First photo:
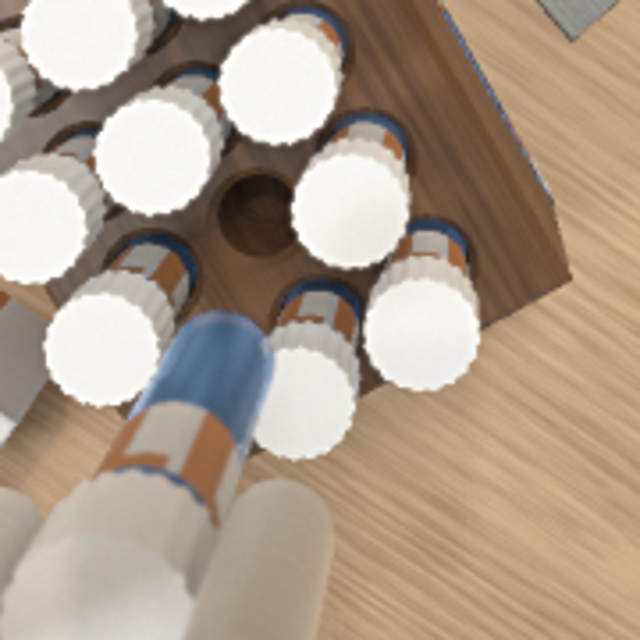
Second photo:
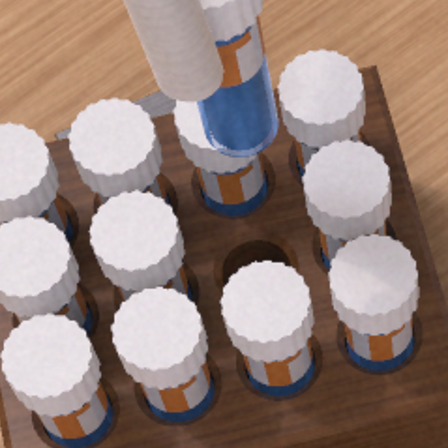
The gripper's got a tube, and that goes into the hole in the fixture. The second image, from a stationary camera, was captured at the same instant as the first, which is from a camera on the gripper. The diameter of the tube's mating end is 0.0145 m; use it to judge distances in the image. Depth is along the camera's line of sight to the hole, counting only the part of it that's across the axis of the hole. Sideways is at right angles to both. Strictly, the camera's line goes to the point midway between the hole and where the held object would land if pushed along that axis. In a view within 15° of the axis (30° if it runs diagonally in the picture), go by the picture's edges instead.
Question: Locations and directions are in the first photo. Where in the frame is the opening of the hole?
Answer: [258, 218]
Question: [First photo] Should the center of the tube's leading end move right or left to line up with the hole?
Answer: Left
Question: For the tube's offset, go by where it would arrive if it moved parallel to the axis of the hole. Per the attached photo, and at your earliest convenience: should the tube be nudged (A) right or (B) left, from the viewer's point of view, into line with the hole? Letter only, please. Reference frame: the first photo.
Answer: B
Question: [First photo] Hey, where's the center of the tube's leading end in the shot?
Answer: [223, 361]
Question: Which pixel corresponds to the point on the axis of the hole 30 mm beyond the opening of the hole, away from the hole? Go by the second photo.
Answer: [241, 209]
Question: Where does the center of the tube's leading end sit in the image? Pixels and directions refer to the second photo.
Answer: [241, 126]
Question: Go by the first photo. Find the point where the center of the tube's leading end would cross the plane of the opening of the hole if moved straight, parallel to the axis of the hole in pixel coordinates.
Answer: [283, 227]
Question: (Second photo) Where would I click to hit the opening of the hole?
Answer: [256, 268]
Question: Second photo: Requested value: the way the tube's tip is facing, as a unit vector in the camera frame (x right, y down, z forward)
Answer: [-0.01, 0.37, 0.93]
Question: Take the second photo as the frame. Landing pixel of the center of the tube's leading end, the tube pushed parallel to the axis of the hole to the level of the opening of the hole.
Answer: [269, 252]
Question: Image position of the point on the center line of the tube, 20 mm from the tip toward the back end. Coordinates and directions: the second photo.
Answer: [230, 75]
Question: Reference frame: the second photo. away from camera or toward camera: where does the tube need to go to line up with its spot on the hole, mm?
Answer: toward camera, 3.3 mm
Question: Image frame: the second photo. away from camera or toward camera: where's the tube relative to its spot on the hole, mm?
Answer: away from camera, 3.3 mm
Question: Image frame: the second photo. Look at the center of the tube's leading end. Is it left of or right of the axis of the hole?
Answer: Right
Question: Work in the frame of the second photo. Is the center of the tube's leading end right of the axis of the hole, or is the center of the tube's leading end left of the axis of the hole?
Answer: Right
